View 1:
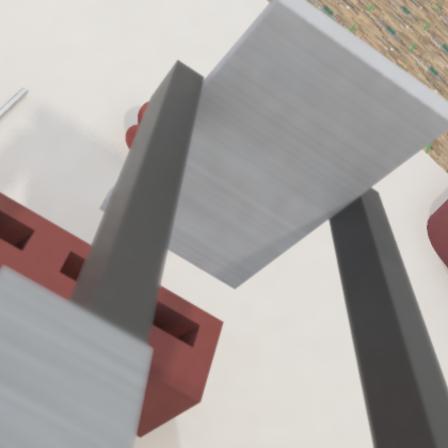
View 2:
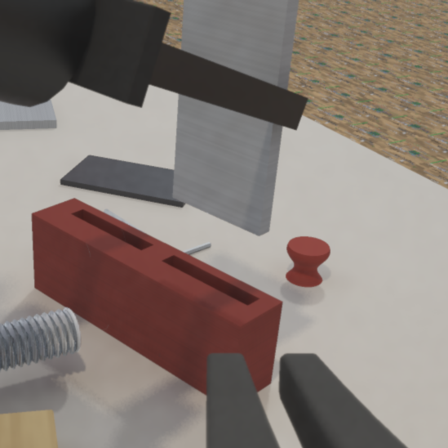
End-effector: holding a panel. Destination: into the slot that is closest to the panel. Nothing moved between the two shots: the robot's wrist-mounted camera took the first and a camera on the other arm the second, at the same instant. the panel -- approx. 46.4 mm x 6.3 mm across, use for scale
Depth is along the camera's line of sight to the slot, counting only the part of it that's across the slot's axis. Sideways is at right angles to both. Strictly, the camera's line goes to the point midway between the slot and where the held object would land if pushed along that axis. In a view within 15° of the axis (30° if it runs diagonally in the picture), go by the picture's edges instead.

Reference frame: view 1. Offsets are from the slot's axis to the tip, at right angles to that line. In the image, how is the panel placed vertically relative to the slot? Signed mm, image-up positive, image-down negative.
+4.8 mm
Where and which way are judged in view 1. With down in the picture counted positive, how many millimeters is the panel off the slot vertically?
-4.8 mm
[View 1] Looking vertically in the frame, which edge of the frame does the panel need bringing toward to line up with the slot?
The bottom edge
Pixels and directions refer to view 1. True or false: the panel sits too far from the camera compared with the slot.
True
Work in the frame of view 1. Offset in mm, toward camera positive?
-4.7 mm
